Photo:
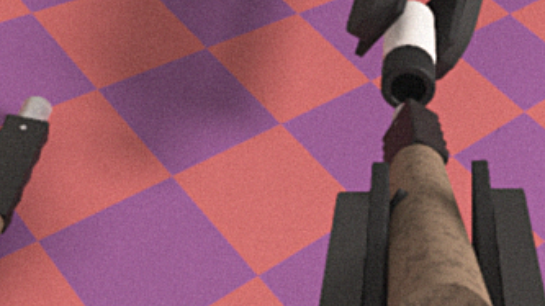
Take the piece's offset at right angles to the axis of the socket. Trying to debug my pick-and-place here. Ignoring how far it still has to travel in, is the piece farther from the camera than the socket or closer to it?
Closer
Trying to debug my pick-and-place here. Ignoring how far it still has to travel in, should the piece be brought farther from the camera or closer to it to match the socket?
Farther
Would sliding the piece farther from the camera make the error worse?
No
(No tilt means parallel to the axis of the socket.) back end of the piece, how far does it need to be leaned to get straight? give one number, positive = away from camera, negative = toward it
+21°
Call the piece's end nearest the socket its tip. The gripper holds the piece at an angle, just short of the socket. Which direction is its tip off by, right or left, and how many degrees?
Left, 2 degrees
